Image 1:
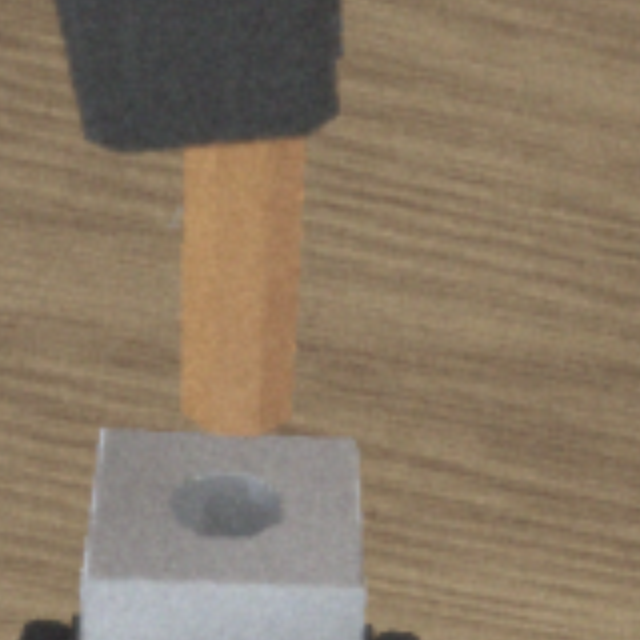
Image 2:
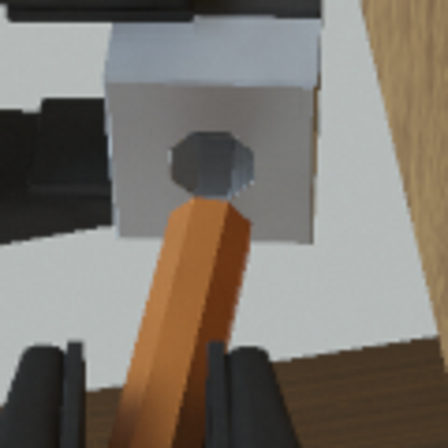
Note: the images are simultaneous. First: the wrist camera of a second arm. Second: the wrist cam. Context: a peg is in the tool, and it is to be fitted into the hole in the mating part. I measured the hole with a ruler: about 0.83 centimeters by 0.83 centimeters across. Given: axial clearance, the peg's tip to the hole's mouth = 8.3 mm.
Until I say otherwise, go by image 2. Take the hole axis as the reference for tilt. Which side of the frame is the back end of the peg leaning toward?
Left
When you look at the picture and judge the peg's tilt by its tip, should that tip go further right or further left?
The tip should go further left.
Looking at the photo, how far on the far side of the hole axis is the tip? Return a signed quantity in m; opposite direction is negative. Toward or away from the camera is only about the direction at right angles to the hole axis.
0.0006
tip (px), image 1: x=238, y=408
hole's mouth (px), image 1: x=226, y=504
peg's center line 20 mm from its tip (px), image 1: x=244, y=165
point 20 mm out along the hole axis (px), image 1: x=234, y=267
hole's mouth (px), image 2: x=211, y=166
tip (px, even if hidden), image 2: x=211, y=226
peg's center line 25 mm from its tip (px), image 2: x=165, y=416
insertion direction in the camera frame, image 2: [0.07, -0.74, 0.67]
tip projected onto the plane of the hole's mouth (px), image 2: x=217, y=171
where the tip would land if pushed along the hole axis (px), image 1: x=234, y=500
